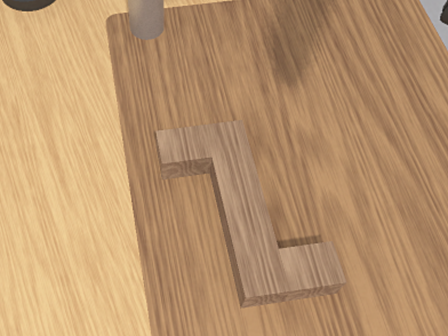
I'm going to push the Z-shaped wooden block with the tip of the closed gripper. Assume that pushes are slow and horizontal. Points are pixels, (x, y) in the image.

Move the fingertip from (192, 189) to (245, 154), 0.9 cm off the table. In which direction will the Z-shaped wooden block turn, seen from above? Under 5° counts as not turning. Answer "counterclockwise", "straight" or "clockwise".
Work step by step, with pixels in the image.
In the image, it goes mostly right.
The center of mass is at (241, 208).
The push's line passes above the center of mass.
Pushing right, above the center of mass, turns it clockwise.
Answer: clockwise
